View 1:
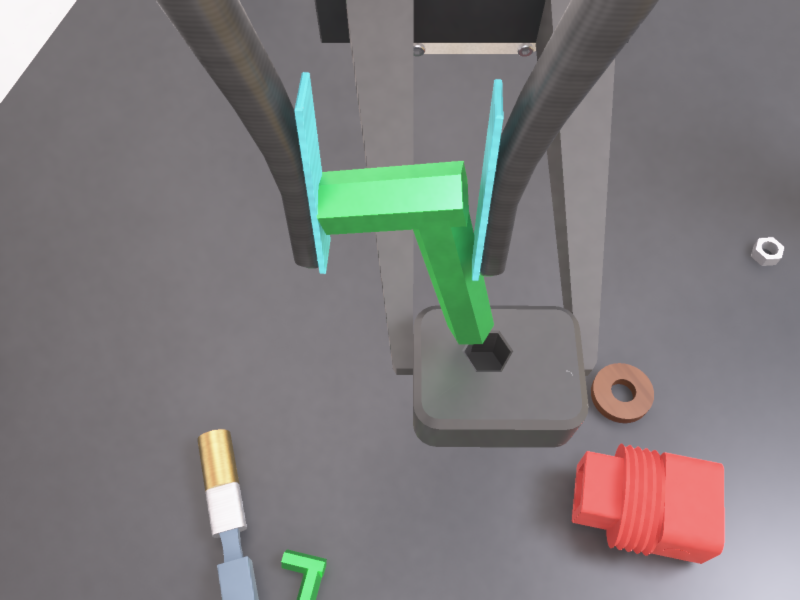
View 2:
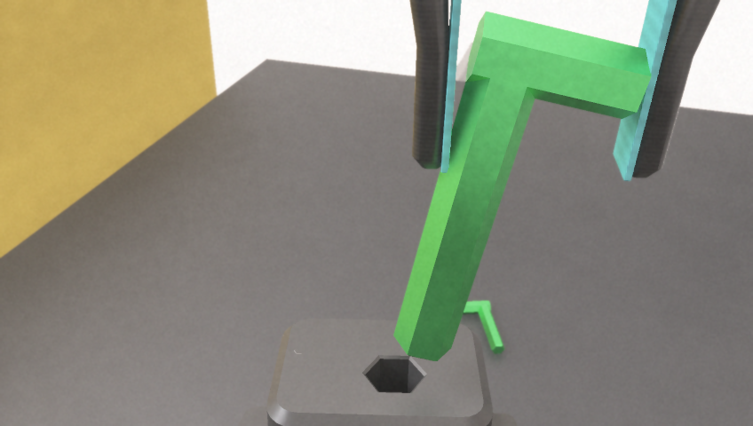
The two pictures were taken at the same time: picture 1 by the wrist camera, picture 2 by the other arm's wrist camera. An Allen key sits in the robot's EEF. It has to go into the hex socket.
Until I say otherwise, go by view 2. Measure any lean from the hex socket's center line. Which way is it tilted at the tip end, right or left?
left
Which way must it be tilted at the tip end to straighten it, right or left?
right
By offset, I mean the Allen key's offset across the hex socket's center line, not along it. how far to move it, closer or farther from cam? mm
farther, 2.0 mm
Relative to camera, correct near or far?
Far
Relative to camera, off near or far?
Near
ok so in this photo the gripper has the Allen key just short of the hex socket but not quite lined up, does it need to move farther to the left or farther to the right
farther to the left
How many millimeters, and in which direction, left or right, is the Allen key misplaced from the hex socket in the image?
4.2 mm, right
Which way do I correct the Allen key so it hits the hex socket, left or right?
left
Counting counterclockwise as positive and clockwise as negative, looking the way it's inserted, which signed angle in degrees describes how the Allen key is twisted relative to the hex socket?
-3°
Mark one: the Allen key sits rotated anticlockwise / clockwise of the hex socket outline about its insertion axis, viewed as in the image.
clockwise
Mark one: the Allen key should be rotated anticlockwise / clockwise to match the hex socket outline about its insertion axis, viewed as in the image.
anticlockwise
